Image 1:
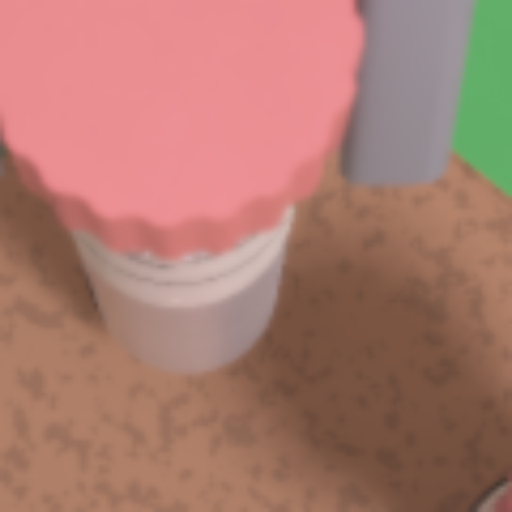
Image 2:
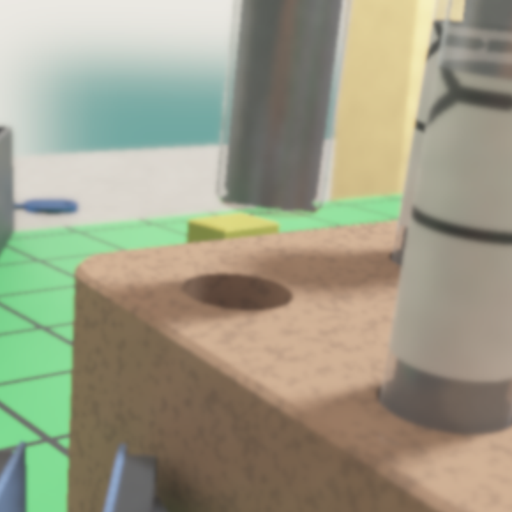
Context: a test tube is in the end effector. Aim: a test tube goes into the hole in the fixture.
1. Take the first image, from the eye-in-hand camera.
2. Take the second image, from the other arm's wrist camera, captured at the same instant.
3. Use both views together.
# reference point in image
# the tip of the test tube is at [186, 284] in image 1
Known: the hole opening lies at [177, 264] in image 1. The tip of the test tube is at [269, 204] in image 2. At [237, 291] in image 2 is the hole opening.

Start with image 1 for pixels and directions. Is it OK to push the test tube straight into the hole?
No. Shift the test tube 0.7 mm left and 2.7 mm up in the image. Then guide it straight in.
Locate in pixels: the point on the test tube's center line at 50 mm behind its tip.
[180, 205]
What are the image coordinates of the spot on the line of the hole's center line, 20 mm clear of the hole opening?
[176, 236]
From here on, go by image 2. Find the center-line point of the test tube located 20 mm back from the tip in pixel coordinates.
[287, 38]
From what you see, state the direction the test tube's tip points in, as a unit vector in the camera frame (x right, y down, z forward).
[-0.08, 0.90, 0.43]
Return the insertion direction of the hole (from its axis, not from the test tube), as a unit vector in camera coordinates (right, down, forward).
[-0.09, 0.90, 0.42]
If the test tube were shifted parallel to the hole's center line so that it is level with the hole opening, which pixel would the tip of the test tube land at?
[258, 293]
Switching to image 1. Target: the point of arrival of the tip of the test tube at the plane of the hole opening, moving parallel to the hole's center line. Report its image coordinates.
[186, 298]
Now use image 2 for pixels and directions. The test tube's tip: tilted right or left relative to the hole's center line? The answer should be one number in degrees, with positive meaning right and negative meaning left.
0
